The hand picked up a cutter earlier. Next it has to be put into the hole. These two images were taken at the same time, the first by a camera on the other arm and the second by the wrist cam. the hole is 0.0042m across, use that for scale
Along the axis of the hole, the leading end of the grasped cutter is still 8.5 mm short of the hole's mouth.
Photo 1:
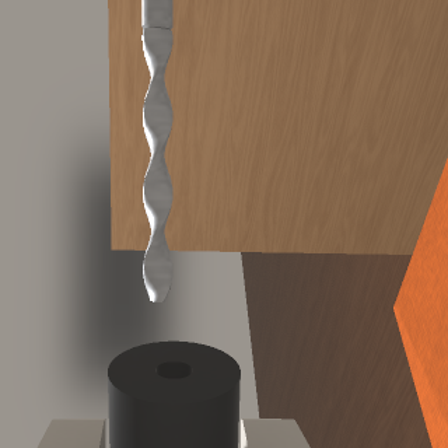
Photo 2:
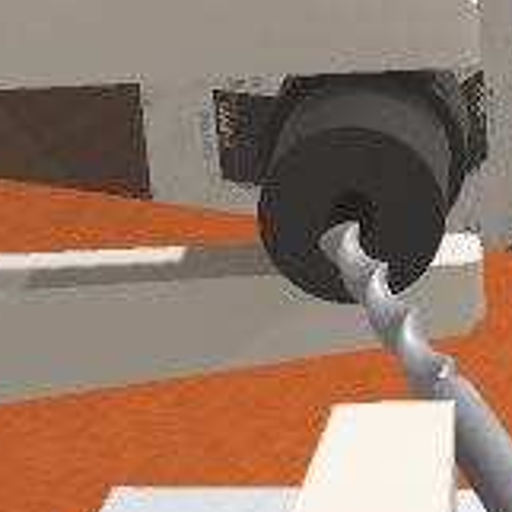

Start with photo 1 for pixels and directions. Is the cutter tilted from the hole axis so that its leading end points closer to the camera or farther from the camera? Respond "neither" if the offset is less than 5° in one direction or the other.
Closer
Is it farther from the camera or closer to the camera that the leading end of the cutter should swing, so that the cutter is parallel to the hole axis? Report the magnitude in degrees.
18° farther
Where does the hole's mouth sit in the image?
[174, 370]
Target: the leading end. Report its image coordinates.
[157, 300]
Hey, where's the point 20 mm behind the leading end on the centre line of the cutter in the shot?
[157, 115]
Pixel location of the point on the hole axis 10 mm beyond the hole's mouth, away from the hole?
[174, 287]
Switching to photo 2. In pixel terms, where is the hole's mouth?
[351, 216]
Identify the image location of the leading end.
[339, 234]
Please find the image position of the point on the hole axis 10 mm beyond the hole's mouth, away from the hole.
[341, 264]
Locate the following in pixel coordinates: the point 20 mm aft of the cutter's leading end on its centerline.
[409, 339]
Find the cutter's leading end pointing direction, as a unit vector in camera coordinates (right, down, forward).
[-0.32, -0.23, 0.92]
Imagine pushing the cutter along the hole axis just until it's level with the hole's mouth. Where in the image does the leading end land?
[348, 195]
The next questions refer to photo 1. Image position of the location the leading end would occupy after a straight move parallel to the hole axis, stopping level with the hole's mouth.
[158, 370]
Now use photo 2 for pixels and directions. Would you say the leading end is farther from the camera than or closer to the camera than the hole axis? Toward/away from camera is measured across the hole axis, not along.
Closer
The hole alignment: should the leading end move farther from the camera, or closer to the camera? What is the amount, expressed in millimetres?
1.7 mm farther
